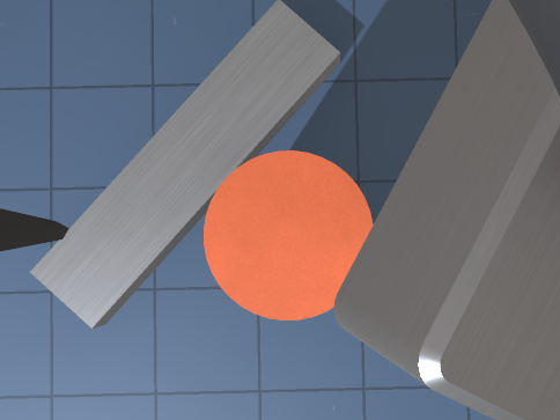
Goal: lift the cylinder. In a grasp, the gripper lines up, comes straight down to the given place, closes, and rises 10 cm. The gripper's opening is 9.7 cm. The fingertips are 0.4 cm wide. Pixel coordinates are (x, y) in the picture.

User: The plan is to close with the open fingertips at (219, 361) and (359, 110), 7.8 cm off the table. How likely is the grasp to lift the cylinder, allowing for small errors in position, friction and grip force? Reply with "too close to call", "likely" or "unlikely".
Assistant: likely
